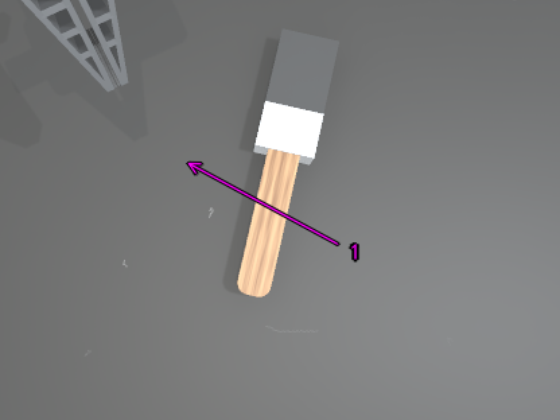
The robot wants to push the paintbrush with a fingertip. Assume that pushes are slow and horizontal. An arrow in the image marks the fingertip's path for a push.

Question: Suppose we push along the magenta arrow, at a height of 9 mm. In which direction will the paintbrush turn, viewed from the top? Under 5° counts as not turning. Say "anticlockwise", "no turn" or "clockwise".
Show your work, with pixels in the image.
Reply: The push goes from (337, 244) to (188, 163).
In the image, it goes mostly left.
The center of mass is at (284, 149).
The push's line passes below the center of mass.
Pushing left, below the center of mass, turns it clockwise.
Answer: clockwise
